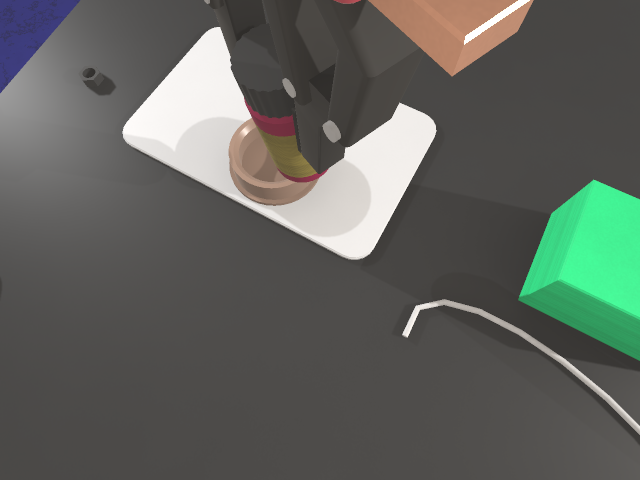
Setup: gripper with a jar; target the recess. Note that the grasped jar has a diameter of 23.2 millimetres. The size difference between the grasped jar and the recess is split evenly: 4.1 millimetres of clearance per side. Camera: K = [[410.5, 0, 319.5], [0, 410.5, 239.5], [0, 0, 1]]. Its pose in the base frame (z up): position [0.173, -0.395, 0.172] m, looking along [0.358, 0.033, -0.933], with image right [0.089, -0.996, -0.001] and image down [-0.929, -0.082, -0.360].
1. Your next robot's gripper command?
Tilt the jar's upper end 8° right and 3° farther from the camera, pivoting on its leading end. Move the jar 12.6 mm left and 17.8 mm farther from the camera. Then push it straight in.

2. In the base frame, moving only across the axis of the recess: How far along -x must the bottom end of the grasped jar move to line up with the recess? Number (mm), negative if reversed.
-14.4

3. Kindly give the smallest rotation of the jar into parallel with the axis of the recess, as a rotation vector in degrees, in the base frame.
[7, 5, 0]

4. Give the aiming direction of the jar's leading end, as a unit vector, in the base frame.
[0.09, -0.12, -0.99]

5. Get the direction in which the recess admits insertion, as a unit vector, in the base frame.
[0.00, 0.00, -1.00]
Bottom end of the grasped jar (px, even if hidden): (304, 157)
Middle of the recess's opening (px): (273, 148)
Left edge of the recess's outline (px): (238, 153)
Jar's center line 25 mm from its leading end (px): (292, 122)
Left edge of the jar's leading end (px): (281, 162)
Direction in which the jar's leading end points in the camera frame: [0.12, 0.28, 0.95]
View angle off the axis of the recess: 34°

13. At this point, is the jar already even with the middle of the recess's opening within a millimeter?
No
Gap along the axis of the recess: 17.6 mm
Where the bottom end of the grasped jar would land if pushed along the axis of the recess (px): (306, 179)
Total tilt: 8°
